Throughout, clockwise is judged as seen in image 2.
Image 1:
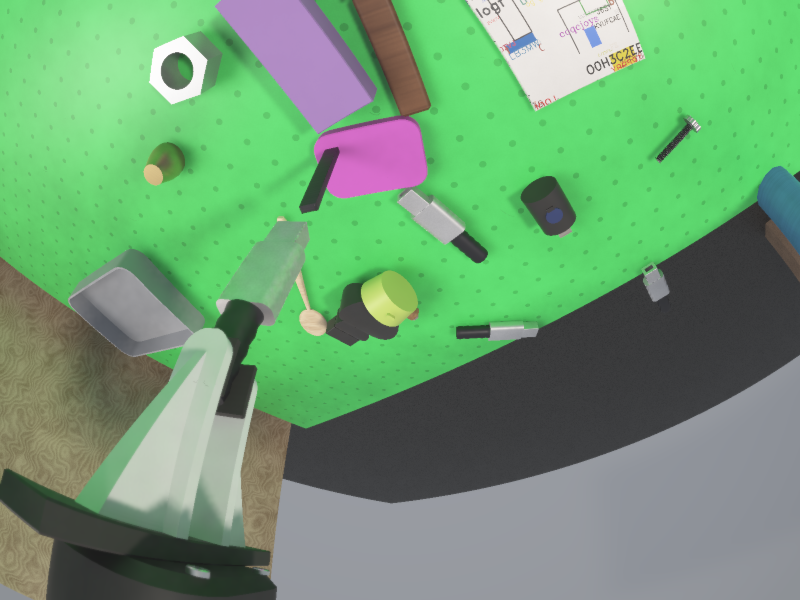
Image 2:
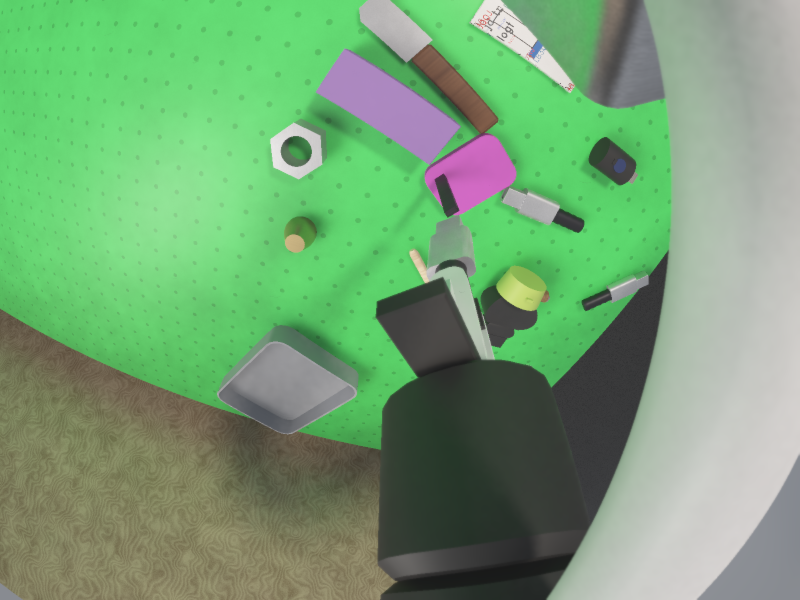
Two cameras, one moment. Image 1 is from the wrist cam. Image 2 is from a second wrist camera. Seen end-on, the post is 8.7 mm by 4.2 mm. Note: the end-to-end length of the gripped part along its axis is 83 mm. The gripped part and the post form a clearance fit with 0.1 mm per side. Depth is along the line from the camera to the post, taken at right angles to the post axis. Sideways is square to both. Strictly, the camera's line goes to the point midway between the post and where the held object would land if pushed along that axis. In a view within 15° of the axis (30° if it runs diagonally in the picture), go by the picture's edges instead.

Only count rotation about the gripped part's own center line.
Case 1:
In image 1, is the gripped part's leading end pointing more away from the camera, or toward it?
away
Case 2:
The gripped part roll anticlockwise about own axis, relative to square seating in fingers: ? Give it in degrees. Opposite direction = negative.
0
